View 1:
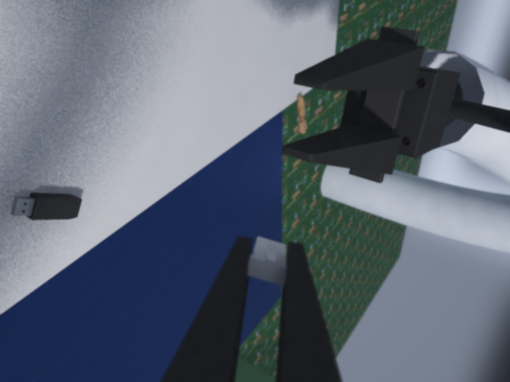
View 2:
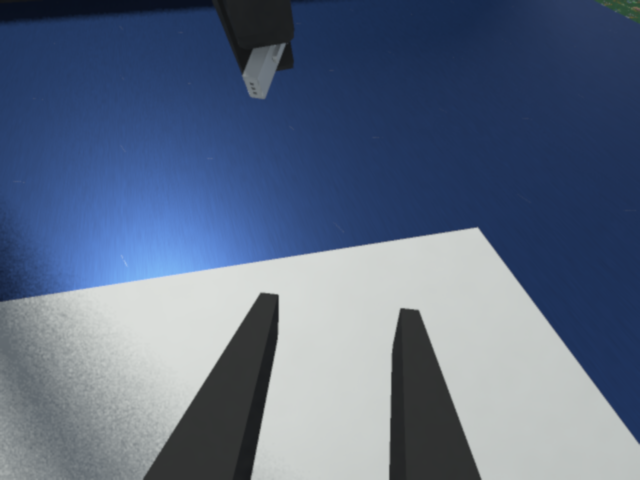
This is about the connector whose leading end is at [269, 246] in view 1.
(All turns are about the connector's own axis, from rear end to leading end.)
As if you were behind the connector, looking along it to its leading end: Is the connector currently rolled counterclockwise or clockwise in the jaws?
clockwise
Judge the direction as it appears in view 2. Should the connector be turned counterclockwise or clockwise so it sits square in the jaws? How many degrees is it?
clockwise, 10.9°
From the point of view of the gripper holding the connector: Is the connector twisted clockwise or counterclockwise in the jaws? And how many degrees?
clockwise, 10.9°
